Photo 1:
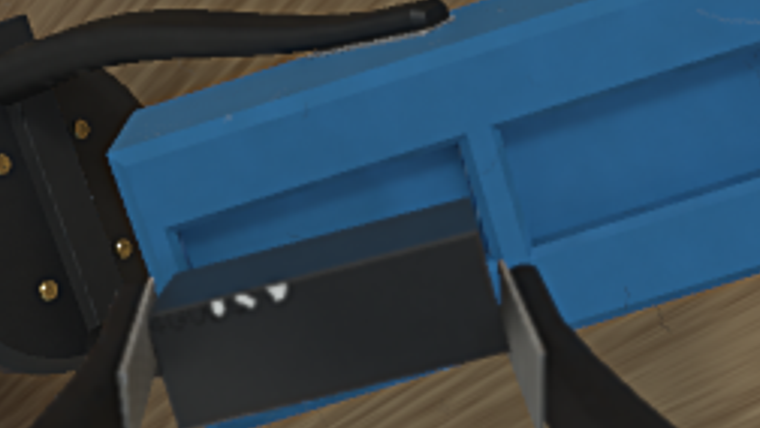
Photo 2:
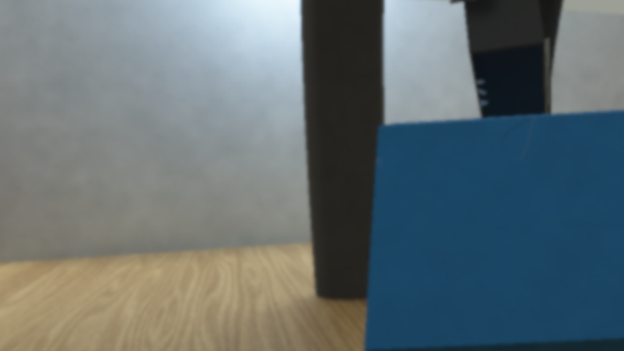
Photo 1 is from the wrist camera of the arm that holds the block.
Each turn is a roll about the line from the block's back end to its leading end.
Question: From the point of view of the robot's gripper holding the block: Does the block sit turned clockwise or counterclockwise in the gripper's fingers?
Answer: Counterclockwise
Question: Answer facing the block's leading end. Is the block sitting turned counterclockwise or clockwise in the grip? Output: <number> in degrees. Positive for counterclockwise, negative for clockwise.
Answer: -13
